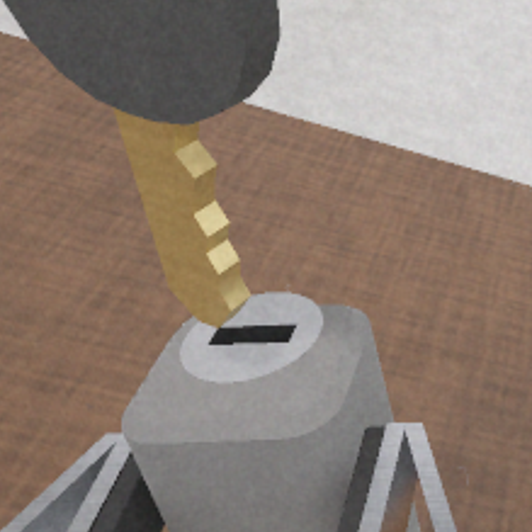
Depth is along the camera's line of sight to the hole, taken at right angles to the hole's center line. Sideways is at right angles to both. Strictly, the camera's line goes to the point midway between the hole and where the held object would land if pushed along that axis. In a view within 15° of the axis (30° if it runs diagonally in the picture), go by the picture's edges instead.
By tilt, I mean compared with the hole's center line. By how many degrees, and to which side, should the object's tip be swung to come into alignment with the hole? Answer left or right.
3 degrees, right

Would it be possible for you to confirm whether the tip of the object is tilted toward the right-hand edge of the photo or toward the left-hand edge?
It is tilted toward the left-hand edge.

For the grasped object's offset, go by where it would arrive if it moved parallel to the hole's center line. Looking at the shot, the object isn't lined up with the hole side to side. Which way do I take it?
Right

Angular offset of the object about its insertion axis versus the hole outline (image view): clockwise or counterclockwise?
clockwise

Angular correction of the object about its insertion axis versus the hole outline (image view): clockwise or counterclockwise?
counterclockwise

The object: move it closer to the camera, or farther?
Farther

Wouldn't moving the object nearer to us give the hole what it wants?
No

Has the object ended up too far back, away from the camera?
No
